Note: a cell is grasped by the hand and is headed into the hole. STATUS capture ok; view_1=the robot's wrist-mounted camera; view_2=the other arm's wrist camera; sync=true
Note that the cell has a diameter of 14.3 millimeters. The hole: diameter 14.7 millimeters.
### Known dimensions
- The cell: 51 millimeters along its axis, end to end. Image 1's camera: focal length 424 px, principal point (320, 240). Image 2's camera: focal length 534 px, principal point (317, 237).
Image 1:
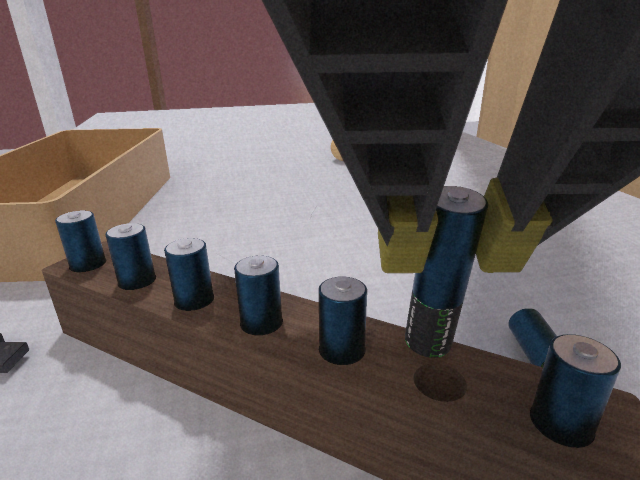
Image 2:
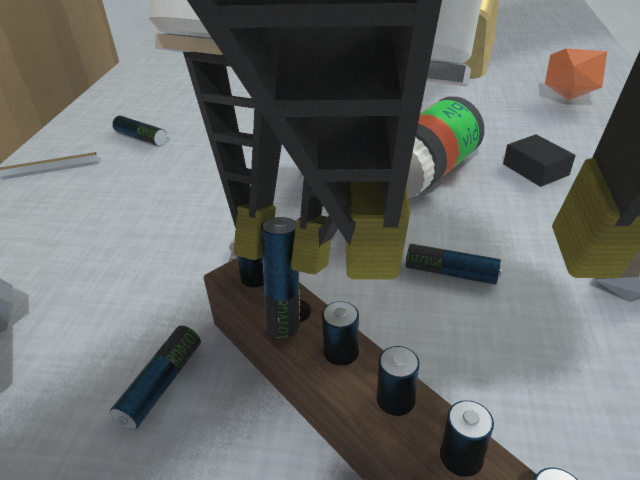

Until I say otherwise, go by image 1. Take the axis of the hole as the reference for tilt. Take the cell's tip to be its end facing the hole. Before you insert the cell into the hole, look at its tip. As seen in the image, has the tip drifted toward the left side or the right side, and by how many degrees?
The left side, 3 degrees
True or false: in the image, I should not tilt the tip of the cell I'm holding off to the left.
True
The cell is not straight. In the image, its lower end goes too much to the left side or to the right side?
left
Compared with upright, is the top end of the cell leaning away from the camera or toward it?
toward
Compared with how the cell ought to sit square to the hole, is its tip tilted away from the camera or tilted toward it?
Away from the camera
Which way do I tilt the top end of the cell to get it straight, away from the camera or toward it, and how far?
Away from the camera, 9 degrees
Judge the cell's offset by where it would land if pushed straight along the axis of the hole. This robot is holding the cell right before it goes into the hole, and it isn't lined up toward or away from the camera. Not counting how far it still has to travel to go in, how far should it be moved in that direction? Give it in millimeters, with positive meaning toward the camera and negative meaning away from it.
+13 mm
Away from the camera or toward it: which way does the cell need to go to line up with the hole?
toward
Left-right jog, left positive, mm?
-5 mm
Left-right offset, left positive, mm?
5 mm
